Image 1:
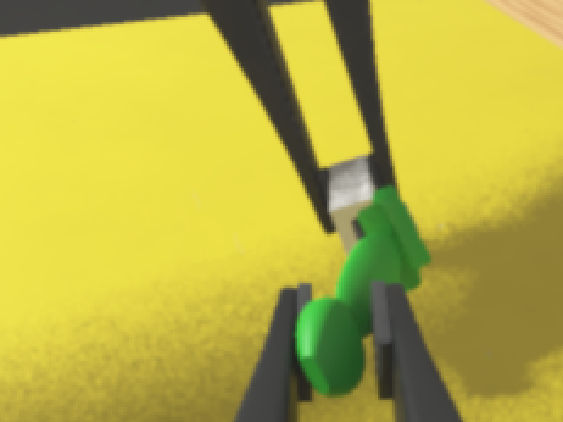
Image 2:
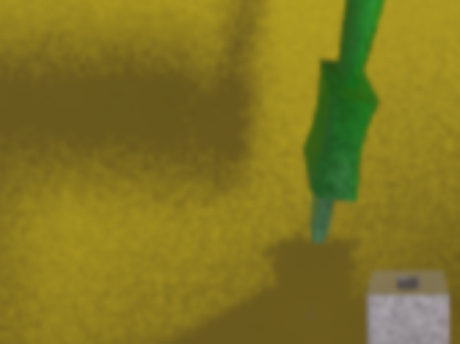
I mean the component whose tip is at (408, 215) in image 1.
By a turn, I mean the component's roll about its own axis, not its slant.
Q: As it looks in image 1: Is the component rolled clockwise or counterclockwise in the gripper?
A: counterclockwise
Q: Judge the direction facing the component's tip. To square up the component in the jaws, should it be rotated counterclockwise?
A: yes
